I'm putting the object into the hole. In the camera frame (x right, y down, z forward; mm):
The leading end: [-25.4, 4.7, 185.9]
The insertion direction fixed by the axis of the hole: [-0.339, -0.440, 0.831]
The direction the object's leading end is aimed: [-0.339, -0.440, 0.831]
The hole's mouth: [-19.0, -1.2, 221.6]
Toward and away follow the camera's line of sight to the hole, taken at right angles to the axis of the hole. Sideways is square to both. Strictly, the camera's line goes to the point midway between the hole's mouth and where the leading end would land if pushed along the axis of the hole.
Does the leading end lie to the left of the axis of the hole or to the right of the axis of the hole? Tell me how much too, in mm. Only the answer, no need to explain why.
left, 12 mm

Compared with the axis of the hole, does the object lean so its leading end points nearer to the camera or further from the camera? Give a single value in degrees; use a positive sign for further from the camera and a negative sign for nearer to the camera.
0.0

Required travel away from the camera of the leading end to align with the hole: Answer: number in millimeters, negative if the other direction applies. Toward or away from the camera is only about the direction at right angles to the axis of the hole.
17
